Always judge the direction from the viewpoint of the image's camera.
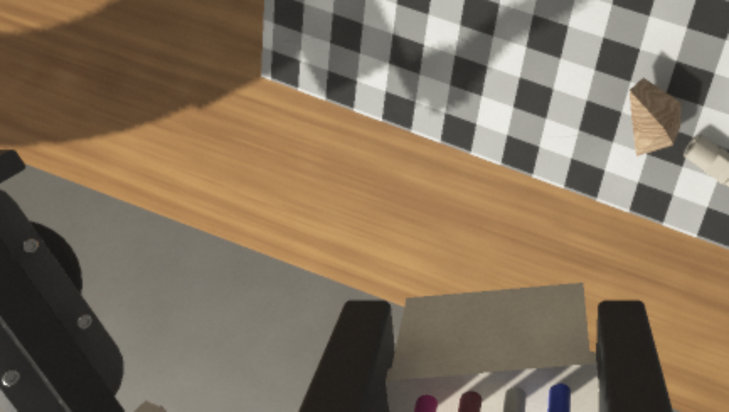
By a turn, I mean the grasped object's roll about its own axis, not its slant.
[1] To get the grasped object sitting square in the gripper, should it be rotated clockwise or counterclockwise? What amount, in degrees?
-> 6 degrees clockwise
